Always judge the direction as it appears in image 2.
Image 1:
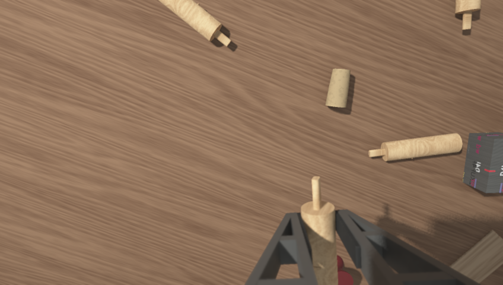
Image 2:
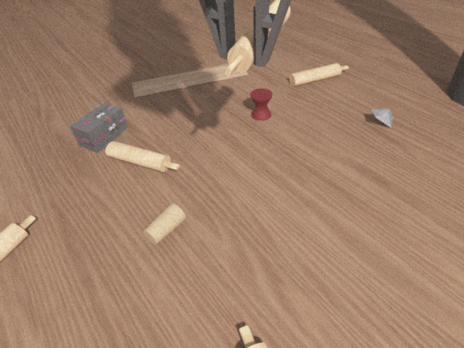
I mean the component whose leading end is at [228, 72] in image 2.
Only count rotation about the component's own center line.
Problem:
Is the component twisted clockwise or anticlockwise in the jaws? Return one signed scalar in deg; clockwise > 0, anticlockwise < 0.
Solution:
21
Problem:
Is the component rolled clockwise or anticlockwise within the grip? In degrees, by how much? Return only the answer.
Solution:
21 degrees clockwise
